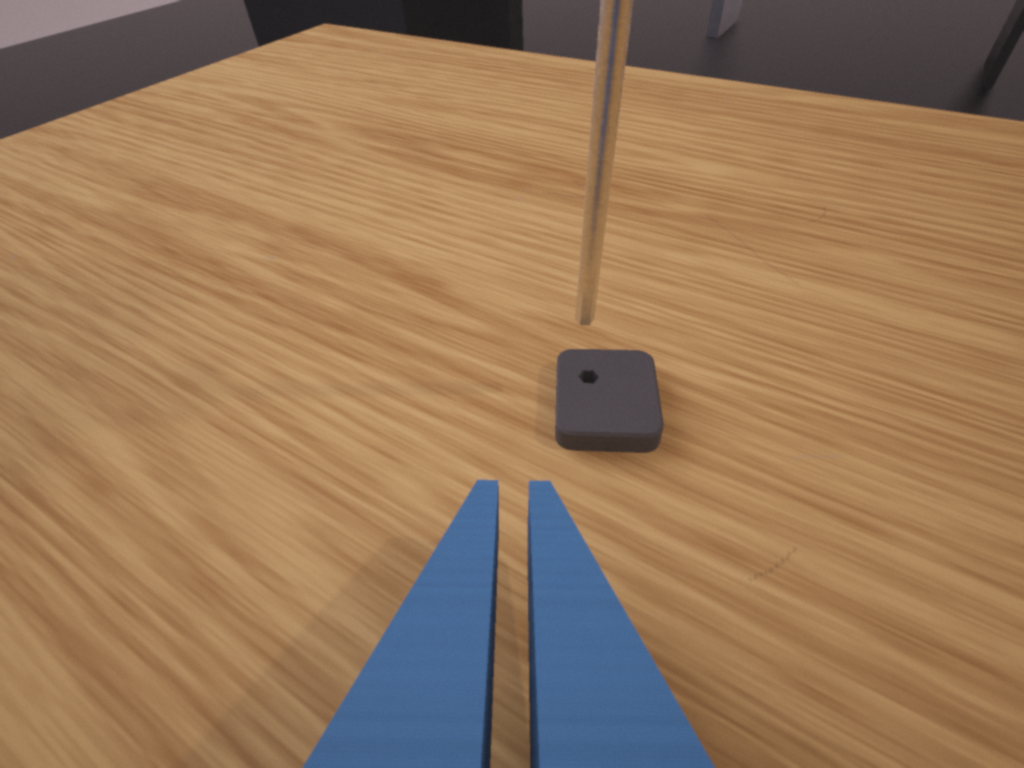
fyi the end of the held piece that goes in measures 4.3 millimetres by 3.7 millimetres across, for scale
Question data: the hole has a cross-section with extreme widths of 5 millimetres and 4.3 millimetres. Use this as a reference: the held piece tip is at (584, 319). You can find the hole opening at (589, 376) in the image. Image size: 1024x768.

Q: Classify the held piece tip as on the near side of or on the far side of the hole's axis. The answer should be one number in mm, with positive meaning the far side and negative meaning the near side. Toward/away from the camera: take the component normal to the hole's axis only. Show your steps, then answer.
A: Tip at (584, 319), hole at (589, 376)
Gap along the axis ≈ 18.8 mm
Pushed straight in, it lands at (580, 379)
Its miss has a component of 3.3 px to the near side
Scale that way ≈ 2.88 px/mm
Offset = 3.3 / 2.88 = 1.1 mm
So: -1.1

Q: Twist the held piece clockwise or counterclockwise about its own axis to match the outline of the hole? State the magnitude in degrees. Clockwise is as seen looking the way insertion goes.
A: clockwise, 1°

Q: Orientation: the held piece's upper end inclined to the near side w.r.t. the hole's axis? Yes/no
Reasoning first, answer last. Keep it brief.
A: Tip at (584, 319)
50 mm back along its center line: (607, 91)
If it were straight, that would be at (601, 72)
The difference has a component of 15.0 px to the near side
At about 2.27 px/mm, that's 15.0 / 2.27 = 6.6 mm
Its upper end leans asin(6.6 / 50) = 8° that way, so its tip points to the far side
So: yes

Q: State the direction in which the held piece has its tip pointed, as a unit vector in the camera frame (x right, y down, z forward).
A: [0.04, 0.59, 0.81]

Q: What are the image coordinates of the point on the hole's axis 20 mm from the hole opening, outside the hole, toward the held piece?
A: (594, 313)
